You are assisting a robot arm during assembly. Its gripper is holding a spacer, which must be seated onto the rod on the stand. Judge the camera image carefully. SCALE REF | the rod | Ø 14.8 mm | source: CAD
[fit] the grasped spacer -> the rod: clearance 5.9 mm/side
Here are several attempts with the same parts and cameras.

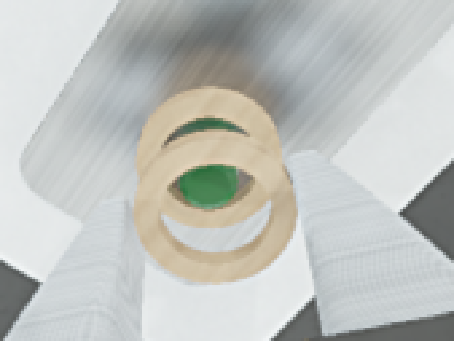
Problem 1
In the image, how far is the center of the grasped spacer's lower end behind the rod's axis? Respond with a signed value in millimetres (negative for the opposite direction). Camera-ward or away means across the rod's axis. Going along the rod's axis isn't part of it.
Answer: +1

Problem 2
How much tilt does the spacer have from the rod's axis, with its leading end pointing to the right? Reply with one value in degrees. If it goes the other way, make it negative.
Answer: 0

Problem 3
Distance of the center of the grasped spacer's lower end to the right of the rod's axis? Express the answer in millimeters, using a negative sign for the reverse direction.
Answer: +2

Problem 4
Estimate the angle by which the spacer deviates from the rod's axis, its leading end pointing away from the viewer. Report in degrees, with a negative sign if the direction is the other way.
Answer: 0

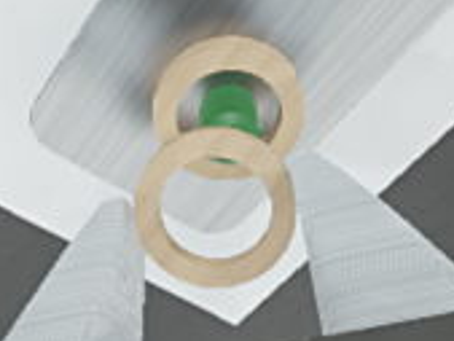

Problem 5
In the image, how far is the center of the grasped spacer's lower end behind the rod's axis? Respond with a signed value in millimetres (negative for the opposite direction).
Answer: +11

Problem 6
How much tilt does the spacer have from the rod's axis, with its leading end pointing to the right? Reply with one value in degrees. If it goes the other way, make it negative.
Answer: +4

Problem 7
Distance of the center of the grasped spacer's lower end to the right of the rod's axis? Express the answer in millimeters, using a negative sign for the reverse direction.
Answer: -5

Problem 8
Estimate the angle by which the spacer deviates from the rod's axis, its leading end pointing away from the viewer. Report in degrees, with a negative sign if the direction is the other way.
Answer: +20

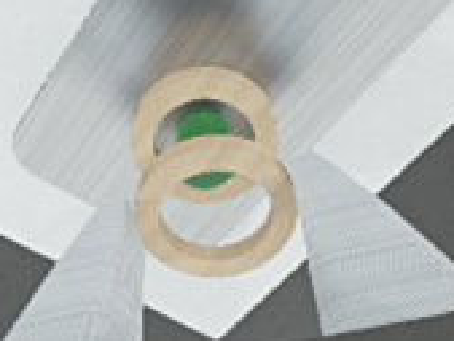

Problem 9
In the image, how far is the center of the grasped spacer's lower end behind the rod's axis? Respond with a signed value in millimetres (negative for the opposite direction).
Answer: +3

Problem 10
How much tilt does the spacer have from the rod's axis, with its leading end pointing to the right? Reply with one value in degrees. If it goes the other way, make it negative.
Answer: 0

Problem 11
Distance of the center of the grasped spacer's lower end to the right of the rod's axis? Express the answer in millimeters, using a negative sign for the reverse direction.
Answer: +2

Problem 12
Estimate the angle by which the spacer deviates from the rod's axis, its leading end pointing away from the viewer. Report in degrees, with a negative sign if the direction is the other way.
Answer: 0

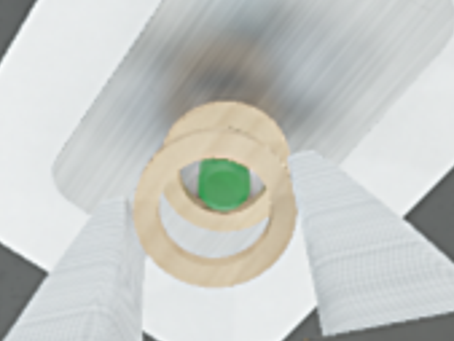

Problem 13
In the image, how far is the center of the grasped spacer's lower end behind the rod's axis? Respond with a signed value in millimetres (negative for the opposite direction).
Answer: -6

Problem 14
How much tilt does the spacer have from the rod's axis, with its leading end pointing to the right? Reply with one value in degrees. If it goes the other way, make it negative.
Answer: -1

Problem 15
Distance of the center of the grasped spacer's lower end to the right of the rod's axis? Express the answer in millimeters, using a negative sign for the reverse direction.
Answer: -2

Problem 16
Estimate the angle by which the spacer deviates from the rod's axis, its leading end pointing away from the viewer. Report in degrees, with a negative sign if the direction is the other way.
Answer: +6

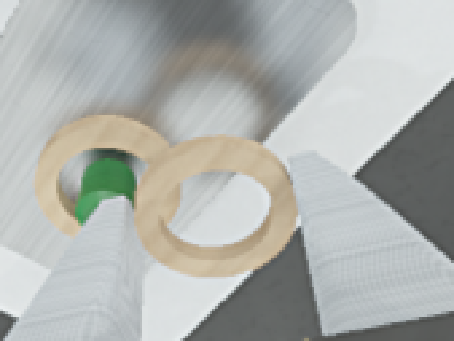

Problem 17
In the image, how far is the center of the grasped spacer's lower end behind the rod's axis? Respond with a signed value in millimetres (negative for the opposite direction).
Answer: -7

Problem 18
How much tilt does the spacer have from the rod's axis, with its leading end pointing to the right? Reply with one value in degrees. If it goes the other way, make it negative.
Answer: -2

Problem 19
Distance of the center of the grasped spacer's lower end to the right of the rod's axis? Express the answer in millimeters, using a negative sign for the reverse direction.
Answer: +27

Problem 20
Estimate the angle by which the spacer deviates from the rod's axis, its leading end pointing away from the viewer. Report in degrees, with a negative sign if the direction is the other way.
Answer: +1

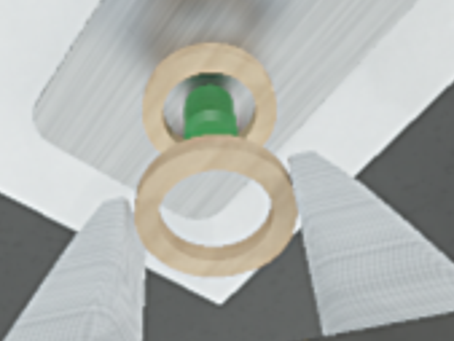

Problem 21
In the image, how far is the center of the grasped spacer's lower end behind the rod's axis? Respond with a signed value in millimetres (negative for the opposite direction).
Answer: 0

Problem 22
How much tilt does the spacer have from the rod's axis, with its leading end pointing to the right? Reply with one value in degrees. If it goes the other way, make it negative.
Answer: 0

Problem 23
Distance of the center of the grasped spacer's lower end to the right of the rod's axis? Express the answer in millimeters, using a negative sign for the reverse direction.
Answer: 0

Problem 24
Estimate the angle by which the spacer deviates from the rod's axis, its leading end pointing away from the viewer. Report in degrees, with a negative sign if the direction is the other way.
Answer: 0

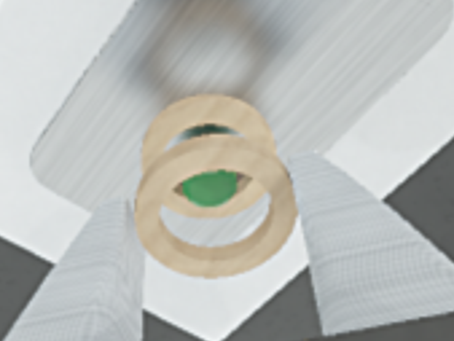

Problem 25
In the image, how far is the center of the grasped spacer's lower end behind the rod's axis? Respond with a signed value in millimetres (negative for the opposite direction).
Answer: -9

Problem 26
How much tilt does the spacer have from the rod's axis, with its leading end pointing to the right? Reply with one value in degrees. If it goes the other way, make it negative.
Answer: -3

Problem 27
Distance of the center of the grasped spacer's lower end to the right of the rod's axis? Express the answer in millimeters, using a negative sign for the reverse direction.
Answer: +1

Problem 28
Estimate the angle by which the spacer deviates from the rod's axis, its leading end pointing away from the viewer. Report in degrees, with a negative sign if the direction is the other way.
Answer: +1

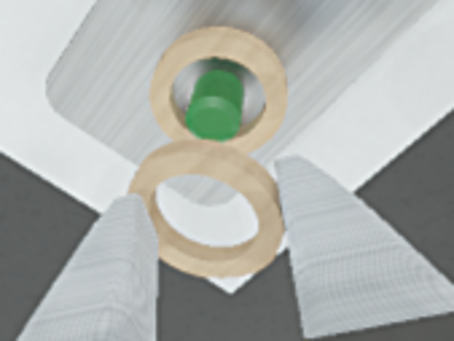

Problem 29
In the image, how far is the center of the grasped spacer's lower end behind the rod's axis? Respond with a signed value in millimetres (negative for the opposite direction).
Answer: +4

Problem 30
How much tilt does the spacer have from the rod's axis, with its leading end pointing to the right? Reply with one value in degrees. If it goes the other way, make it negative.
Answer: +8

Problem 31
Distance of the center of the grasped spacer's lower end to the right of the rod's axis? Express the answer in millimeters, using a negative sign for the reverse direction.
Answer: +3

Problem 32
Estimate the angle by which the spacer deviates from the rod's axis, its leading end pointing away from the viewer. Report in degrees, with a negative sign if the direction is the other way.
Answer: -3
